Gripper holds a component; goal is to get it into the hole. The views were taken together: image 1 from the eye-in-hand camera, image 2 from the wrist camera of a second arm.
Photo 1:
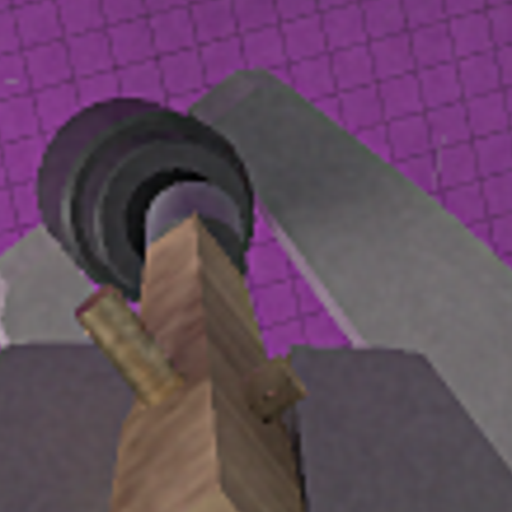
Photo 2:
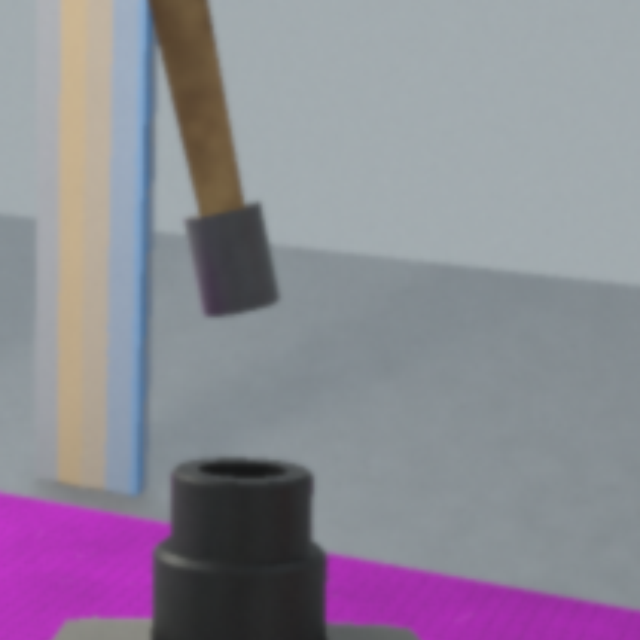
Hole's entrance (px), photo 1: (175, 219)
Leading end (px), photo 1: (193, 227)
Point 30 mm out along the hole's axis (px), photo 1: (258, 273)
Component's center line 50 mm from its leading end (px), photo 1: (214, 488)
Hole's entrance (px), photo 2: (242, 469)
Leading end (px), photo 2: (242, 308)
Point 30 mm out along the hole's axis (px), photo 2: (251, 136)
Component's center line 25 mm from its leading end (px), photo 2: (185, 34)
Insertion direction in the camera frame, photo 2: [-0.02, 0.99, 0.12]
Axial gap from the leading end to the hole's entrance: 14.5 mm
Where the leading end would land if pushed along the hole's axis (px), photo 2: (238, 465)
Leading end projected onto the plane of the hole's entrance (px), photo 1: (157, 204)
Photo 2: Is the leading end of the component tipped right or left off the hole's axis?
Right
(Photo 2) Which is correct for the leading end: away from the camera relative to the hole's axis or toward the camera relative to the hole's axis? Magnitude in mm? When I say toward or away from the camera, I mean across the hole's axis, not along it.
Away, 1.9 mm
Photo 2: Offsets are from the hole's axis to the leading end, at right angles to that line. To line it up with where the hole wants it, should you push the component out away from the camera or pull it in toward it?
Pull in
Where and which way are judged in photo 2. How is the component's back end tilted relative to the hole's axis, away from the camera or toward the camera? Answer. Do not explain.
Toward
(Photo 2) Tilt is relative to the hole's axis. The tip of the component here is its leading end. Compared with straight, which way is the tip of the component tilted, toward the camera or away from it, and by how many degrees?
Away from the camera, 2°
